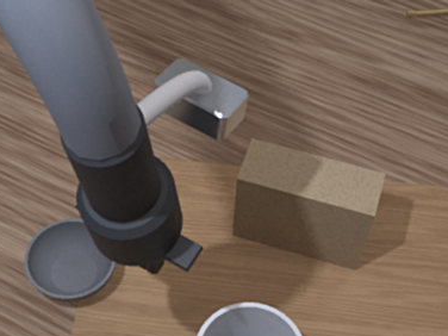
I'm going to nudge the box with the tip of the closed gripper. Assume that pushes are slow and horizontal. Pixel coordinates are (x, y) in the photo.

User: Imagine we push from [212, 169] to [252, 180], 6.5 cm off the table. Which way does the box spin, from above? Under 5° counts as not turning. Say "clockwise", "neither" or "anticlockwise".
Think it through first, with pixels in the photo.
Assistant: In the photo, it goes mostly right.
The center of mass is at [305, 206]. Projected to the push's height, it's at [307, 195].
The push's line passes through the center of mass.
Pushing right, through the center of mass, slides it with almost no turn.
Answer: neither
